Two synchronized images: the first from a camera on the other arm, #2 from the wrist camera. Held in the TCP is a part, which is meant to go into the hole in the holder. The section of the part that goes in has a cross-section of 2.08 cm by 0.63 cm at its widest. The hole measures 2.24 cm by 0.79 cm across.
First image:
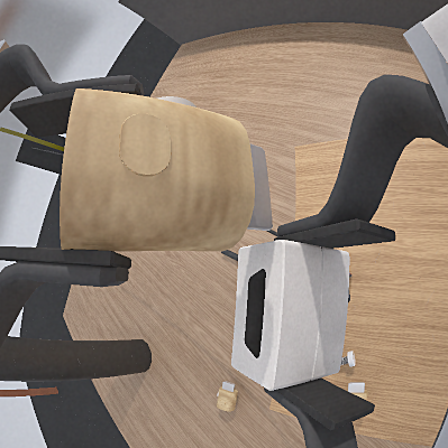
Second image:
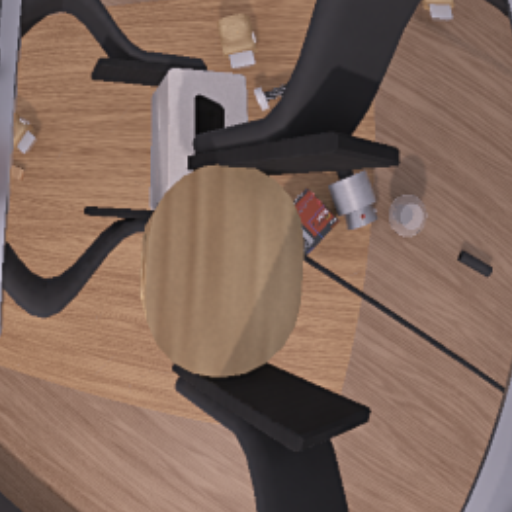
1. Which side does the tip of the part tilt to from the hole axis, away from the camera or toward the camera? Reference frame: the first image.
away
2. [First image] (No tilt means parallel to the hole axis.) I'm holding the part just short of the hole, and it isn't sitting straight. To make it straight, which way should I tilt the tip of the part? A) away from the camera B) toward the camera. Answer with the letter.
B
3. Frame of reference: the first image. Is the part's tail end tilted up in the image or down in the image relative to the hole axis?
down
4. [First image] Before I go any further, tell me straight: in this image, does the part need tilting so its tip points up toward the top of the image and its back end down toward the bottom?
No
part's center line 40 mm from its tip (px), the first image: (82, 168)
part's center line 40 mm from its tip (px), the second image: (223, 270)
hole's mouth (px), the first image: (254, 313)
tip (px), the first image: (260, 190)
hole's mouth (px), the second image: (209, 139)
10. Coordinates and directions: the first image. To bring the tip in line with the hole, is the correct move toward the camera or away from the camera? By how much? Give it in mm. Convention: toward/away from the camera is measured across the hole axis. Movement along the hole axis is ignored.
away, 1 mm
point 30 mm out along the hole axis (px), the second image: (258, 114)
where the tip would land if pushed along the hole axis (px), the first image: (270, 192)
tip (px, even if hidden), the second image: (186, 263)
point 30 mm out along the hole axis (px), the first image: (133, 311)
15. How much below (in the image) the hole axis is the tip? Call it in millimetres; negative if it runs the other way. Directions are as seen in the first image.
-30
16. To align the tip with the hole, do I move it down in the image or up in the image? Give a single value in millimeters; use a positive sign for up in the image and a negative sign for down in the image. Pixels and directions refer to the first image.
-30
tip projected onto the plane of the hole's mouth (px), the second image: (183, 262)
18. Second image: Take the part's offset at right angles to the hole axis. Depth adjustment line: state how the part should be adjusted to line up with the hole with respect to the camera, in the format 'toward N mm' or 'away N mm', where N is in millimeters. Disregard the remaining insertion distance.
away 8 mm
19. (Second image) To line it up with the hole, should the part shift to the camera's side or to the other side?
the other side
